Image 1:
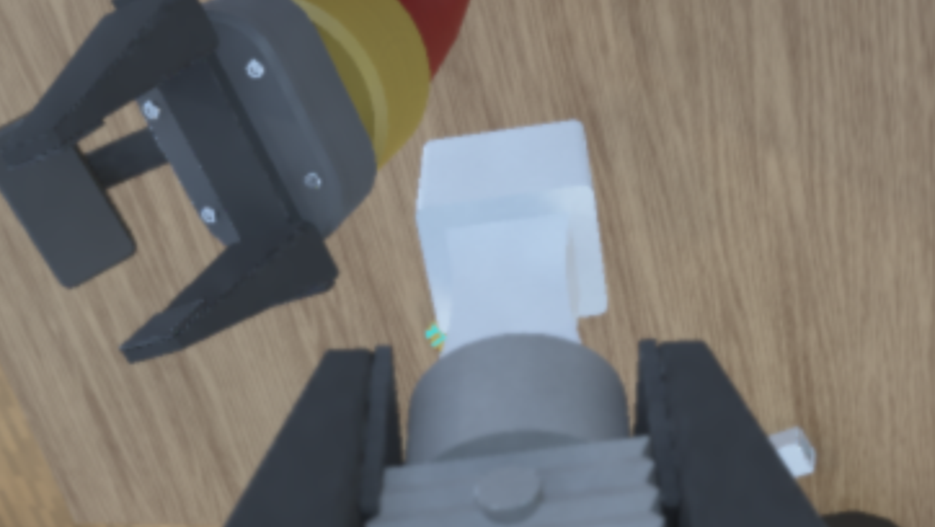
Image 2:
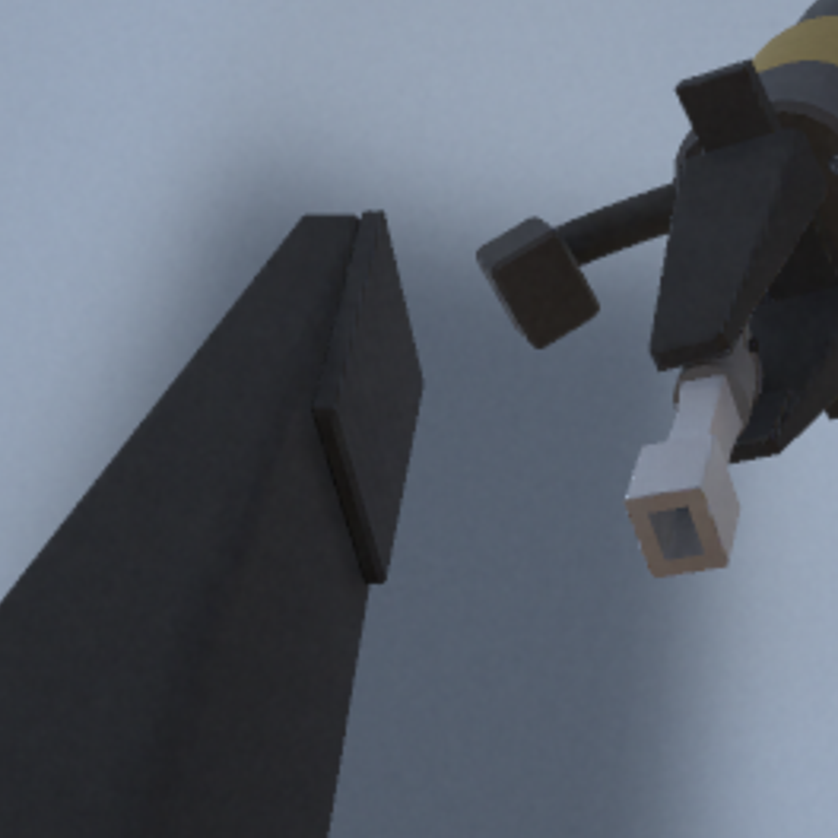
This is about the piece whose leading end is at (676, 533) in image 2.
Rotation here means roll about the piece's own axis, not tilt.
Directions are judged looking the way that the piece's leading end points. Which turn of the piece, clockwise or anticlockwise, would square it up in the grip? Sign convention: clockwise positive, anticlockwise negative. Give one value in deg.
7
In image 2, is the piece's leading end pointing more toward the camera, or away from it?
Toward
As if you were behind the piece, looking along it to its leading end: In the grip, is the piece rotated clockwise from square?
No
